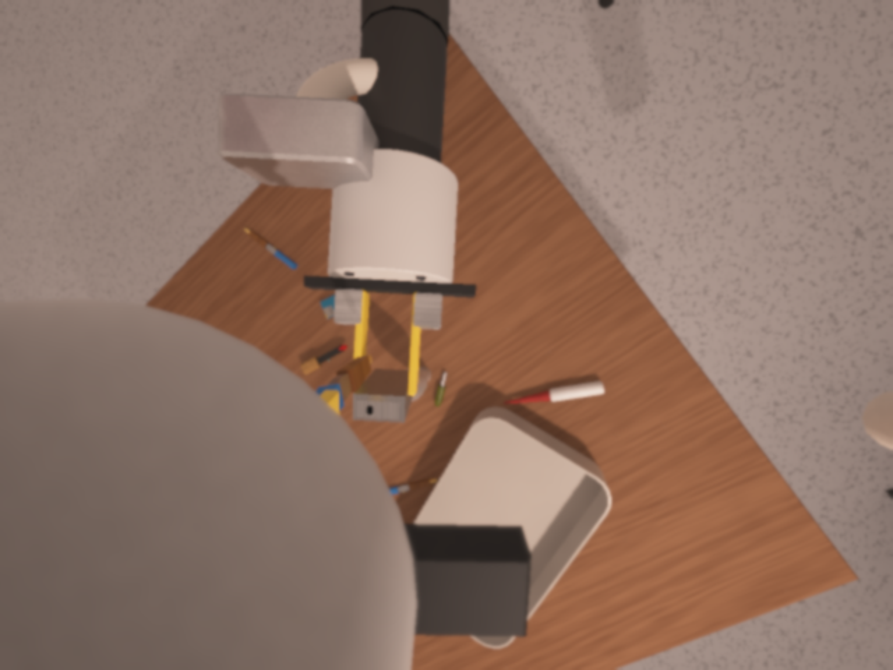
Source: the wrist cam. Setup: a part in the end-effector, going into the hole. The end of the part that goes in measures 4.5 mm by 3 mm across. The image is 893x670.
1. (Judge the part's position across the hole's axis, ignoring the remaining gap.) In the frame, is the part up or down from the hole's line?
It's up from the line in the frame.
